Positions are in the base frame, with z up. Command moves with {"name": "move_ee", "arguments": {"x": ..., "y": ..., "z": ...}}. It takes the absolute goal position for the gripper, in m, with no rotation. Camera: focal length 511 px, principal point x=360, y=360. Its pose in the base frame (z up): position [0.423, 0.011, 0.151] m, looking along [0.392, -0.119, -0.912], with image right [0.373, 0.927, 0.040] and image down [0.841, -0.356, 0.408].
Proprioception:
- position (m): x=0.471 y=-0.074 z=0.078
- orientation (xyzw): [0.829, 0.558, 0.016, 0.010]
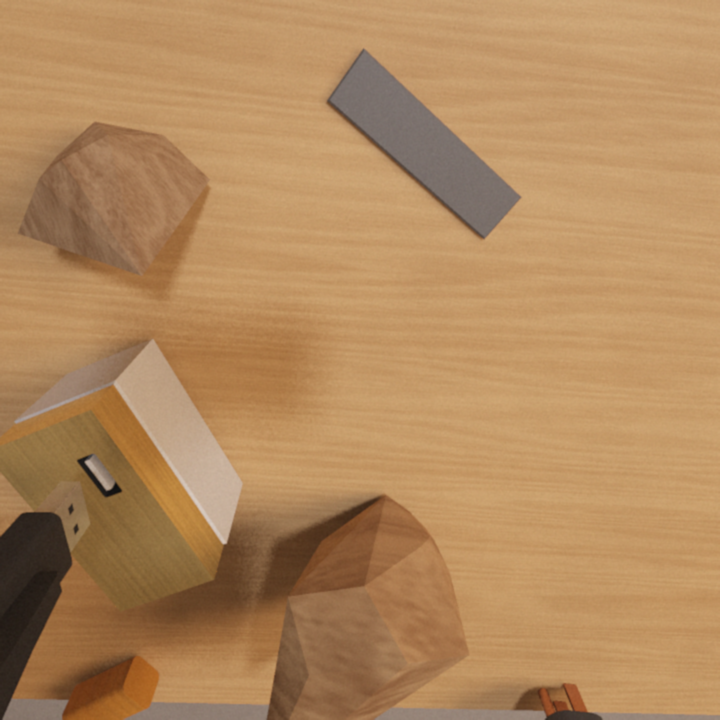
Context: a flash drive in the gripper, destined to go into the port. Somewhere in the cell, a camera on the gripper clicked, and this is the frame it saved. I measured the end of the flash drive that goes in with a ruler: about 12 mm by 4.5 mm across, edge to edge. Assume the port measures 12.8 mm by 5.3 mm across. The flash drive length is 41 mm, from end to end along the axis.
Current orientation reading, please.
[0.829, 0.558, 0.016, 0.010]

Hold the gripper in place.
{"name": "move_ee", "arguments": {"x": 0.471, "y": -0.074, "z": 0.078}}

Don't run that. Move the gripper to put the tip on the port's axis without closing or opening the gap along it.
{"name": "move_ee", "arguments": {"x": 0.472, "y": -0.074, "z": 0.078}}
